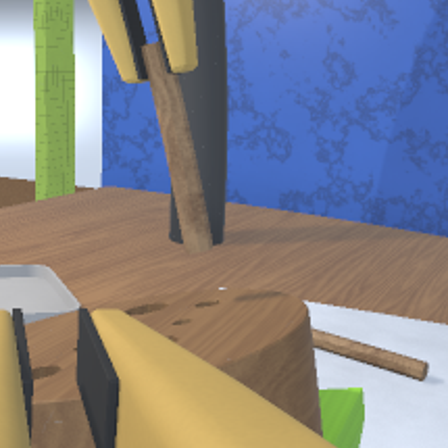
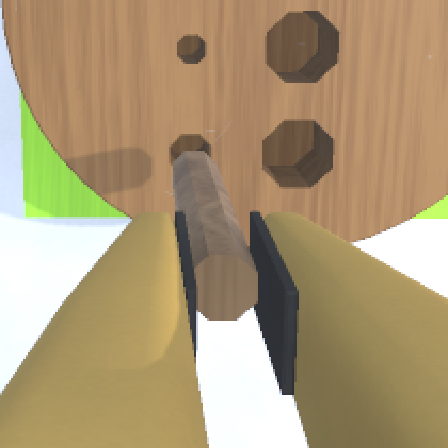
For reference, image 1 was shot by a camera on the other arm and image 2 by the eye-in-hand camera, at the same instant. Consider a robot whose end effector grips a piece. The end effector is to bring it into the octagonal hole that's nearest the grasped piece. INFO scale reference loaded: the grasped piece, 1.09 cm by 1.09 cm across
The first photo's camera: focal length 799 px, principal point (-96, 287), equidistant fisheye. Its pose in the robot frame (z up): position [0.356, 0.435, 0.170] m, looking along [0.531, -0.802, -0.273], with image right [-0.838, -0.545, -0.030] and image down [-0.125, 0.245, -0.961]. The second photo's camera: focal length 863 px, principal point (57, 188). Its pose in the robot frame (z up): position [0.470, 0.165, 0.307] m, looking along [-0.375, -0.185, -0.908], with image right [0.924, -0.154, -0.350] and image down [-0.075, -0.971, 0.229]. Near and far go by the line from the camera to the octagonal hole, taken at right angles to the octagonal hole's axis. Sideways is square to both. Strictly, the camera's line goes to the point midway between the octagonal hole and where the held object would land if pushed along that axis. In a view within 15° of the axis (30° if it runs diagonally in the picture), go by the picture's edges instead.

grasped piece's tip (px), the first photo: (199, 250)
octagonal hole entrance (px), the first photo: (208, 303)
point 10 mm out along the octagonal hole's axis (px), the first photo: (204, 279)
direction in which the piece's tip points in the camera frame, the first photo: [0.22, 0.97, 0.10]
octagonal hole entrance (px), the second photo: (190, 154)
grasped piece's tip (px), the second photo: (194, 172)
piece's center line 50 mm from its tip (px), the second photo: (207, 227)
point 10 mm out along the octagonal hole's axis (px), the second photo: (192, 162)
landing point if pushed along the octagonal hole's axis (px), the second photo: (189, 154)
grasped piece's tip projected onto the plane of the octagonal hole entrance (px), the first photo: (208, 303)

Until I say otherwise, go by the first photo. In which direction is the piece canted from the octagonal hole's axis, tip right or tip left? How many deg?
0°
